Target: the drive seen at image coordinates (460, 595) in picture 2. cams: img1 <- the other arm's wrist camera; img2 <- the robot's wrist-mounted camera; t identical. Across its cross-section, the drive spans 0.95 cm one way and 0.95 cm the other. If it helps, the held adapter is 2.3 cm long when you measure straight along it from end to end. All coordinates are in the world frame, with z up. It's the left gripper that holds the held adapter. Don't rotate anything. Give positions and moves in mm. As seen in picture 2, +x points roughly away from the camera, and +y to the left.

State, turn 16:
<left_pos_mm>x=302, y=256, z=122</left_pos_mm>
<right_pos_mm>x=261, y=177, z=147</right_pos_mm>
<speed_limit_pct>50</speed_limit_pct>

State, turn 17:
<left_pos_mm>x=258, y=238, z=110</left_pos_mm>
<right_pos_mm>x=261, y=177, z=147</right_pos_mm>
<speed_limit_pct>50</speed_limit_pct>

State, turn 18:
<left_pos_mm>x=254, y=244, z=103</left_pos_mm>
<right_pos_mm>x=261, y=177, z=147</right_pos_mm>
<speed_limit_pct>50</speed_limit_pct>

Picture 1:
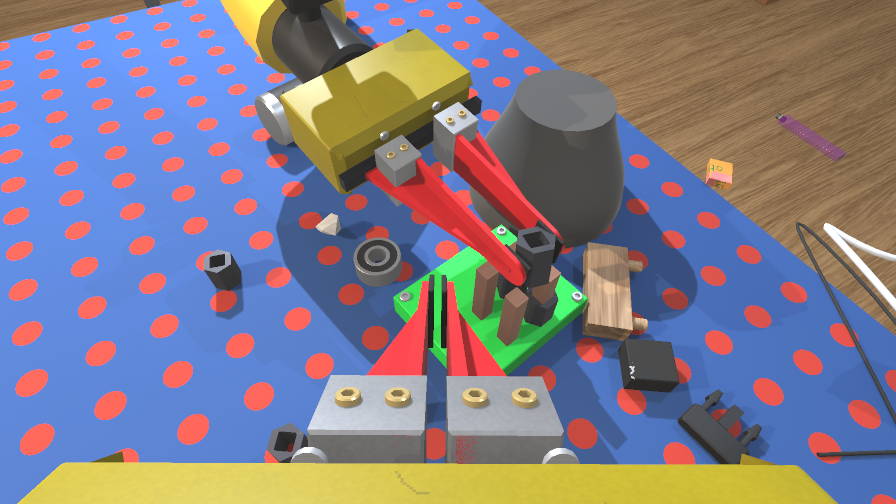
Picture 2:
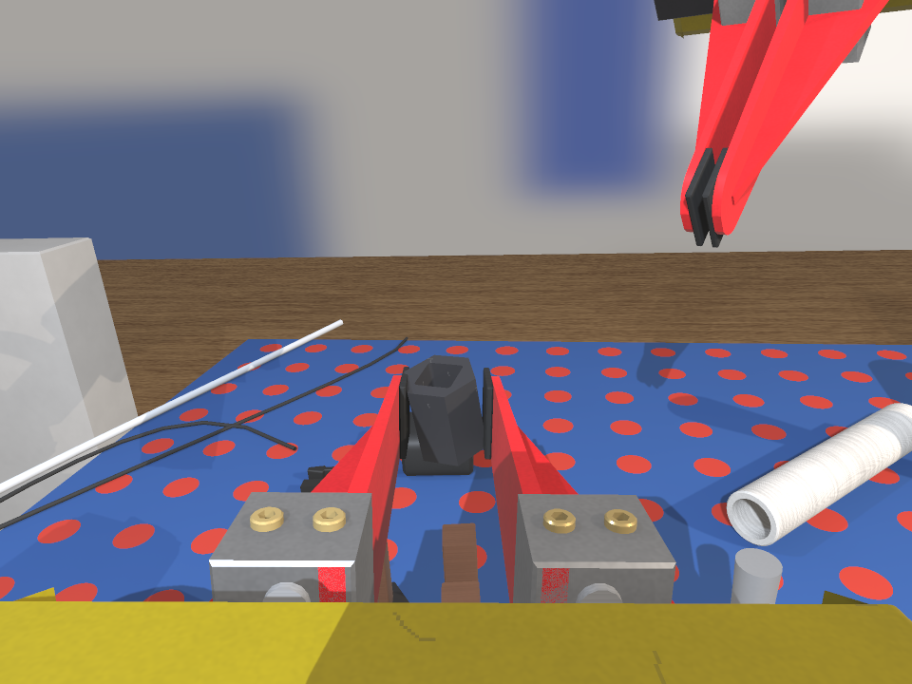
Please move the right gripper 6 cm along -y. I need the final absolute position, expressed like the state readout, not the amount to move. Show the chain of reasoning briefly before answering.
Now at x=261, y=177, z=147
Move by x=0, y=-60, z=0
x: 261 + 0 = 261
y: 177 - 60 = 117
z: 147 + 0 = 147
So: x=261, y=117, z=147
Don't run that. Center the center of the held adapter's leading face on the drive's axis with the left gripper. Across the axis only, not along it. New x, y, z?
x=226, y=243, z=103
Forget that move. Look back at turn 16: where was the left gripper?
x=302, y=256, z=122
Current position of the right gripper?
x=261, y=177, z=147
